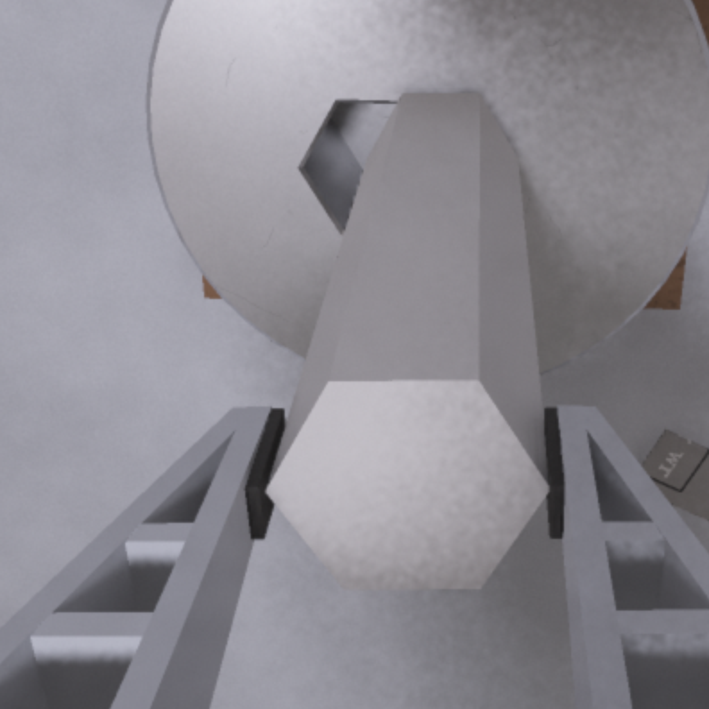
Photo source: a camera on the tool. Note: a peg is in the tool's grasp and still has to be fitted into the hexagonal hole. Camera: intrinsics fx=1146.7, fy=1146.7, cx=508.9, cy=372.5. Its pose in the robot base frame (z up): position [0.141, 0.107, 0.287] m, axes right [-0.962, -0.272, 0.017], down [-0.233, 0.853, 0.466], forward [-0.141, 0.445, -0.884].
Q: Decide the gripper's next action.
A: Shift the peg 11 mm left and 6 mm away from the camera. Then slide it straight in.

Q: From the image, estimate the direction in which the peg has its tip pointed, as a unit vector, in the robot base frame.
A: [0.00, 0.01, -1.00]

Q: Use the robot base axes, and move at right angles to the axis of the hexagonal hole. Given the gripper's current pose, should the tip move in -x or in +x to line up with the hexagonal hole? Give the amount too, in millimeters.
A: 11 mm +x

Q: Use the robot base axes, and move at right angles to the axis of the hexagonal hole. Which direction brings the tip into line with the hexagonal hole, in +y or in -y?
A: +y

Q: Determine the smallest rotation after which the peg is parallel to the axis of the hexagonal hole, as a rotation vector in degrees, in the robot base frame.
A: [-1, 0, 0]

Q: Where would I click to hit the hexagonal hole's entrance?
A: [379, 170]

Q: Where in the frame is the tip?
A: [442, 158]

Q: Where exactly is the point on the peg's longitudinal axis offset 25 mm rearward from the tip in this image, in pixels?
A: [438, 200]

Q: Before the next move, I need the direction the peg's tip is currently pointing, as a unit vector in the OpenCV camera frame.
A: [-0.02, -0.46, 0.89]

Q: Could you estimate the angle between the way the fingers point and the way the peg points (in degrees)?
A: 1

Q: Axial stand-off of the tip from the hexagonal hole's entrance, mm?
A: 2 mm

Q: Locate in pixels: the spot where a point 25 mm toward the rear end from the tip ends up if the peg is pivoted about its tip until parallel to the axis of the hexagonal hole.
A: [437, 202]

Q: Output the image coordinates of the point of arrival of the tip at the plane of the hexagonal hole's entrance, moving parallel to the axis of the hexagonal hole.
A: [442, 155]

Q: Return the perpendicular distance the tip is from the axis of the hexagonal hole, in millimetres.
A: 13
